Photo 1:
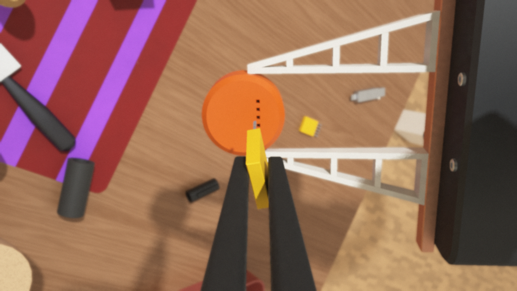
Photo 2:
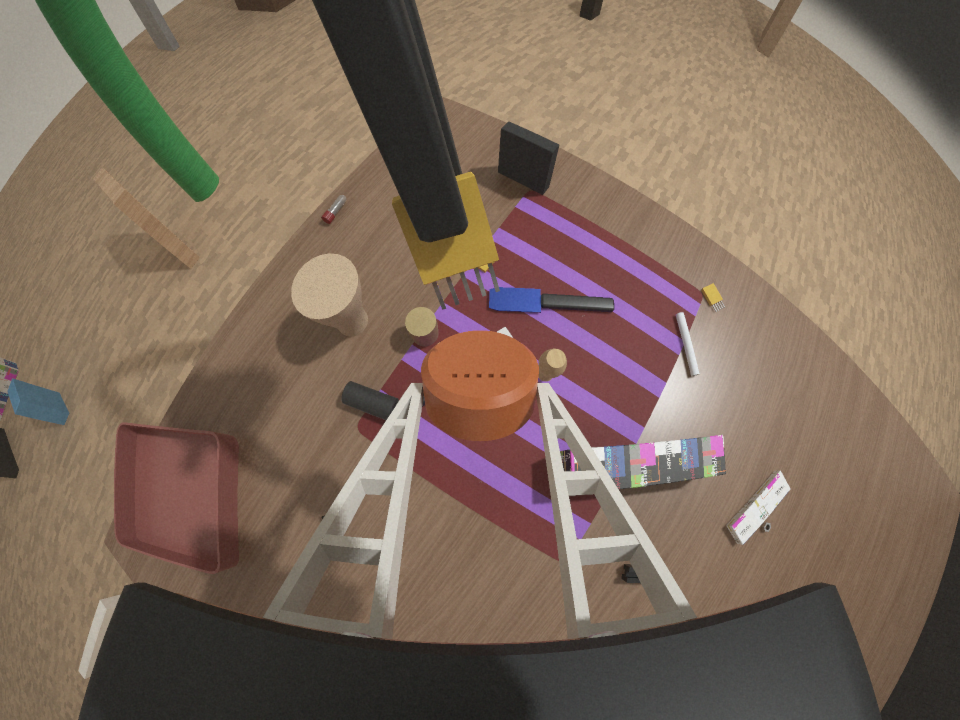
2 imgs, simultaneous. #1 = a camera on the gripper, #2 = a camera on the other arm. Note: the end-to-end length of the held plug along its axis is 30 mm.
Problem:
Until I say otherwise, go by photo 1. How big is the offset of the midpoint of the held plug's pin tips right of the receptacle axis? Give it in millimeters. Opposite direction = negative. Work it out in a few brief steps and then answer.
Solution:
Tip at (258, 138), receptacle at (258, 117)
Gap along the axis ≈ 25.6 mm
Pushed straight in, it lands at (259, 122)
Its miss has a component of 1.1 px right
Scale that way ≈ 2.33 px/mm
Offset = 1.1 / 2.33 = 0.5 mm
So: +0.5
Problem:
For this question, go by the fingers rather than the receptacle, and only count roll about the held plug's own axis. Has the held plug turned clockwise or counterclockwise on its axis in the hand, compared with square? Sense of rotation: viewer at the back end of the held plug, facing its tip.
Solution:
counterclockwise
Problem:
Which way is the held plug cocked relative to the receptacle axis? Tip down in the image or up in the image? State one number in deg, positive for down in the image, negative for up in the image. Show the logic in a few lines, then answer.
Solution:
Tip at (258, 138)
30 mm back along its center line: (258, 186)
If it were straight, that would be at (257, 163)
The difference has a component of 23.6 px down in the image
At about 2.96 px/mm, that's 23.6 / 2.96 = 8.0 mm
Its back end leans asin(8.0 / 30) = 15° that way, so its tip points up in the image
So: -15
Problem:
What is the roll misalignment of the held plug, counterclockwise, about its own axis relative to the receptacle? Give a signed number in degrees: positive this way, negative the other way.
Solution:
+10
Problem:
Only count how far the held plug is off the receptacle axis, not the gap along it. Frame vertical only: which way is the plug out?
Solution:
Toward the bottom
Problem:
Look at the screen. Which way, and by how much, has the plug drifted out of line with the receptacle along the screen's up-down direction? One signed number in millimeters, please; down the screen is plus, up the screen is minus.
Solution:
+1.9 mm
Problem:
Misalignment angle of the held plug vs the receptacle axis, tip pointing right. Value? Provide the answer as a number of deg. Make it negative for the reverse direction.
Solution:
-1
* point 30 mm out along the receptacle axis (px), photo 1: (257, 136)
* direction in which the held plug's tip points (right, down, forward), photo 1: [0.00, -0.53, 0.85]
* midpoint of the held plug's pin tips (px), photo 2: (470, 299)
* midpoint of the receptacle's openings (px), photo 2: (478, 375)
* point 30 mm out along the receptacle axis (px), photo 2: (478, 283)
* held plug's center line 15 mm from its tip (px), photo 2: (452, 246)
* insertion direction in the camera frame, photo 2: [0.00, 0.77, 0.64]
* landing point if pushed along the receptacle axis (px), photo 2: (472, 376)
